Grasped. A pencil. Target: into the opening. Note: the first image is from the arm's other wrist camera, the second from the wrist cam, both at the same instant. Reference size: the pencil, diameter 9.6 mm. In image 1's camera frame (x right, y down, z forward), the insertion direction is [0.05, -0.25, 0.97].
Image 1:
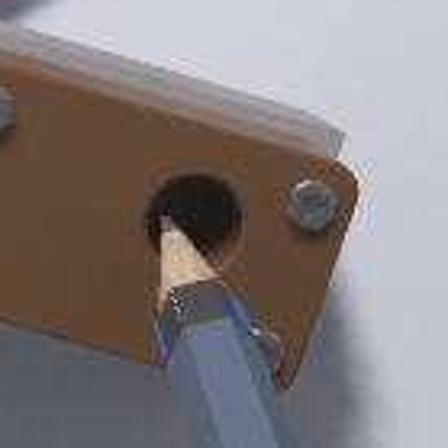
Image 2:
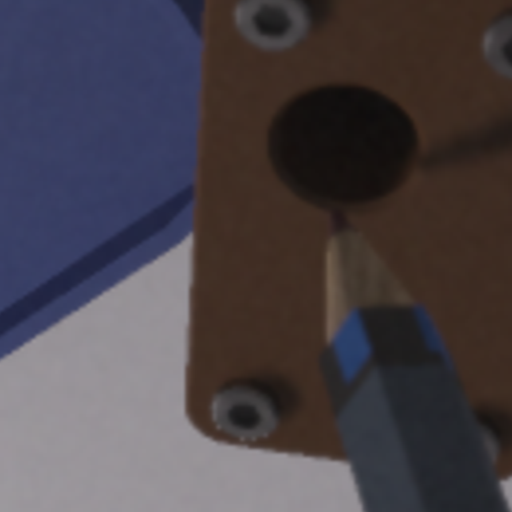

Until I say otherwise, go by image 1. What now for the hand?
Tilt the pencil's rear end 5 deg left and 18 deg up in the image, pivoting on its leading end. Move the pencil 3.8 mm right and 1.2 mm down in the image. Then push it straight in.
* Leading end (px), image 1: [165, 219]
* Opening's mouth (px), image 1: [195, 225]
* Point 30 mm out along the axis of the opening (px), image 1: [223, 270]
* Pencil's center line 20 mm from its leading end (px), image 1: [194, 304]
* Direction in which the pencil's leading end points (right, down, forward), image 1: [-0.04, -0.55, 0.84]
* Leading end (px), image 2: [335, 214]
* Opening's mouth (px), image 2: [346, 149]
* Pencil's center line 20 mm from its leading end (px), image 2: [378, 341]
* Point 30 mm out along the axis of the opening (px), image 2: [286, 396]
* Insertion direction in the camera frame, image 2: [0.24, -0.67, 0.70]
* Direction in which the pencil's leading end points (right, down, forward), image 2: [-0.04, -0.55, 0.84]
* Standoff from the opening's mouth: 3.2 mm
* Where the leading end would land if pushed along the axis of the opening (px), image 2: [341, 190]
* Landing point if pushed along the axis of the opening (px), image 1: [163, 215]
